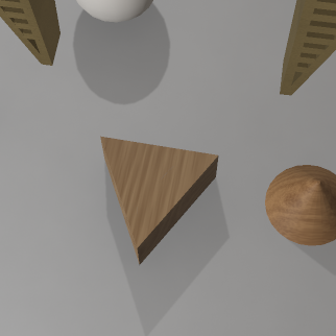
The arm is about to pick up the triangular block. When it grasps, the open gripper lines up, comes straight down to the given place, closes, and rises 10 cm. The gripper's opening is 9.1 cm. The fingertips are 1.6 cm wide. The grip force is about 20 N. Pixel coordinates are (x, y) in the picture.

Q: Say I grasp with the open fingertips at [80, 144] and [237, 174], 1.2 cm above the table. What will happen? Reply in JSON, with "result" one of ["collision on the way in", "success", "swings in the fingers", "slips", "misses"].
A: {"result": "success"}
